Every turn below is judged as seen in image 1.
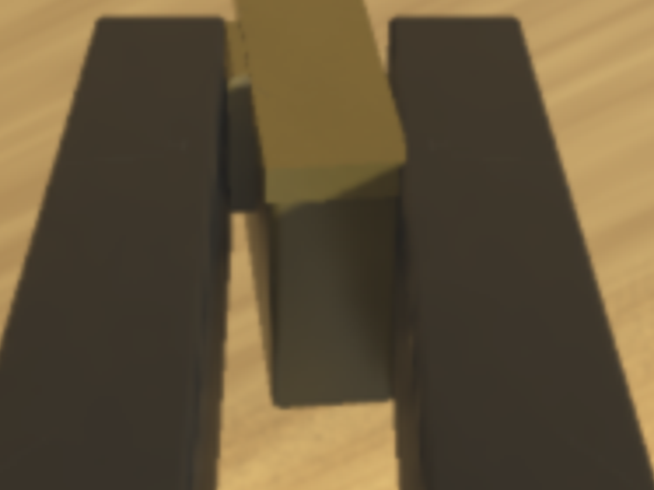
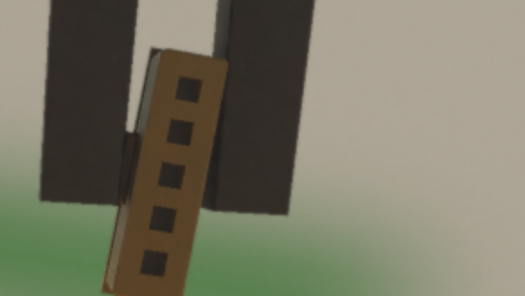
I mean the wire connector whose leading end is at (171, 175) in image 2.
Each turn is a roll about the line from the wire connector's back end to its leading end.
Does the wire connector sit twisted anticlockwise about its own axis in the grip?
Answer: yes
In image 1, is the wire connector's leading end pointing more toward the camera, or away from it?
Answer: away
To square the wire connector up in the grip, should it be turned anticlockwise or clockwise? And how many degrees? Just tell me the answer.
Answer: 6° clockwise
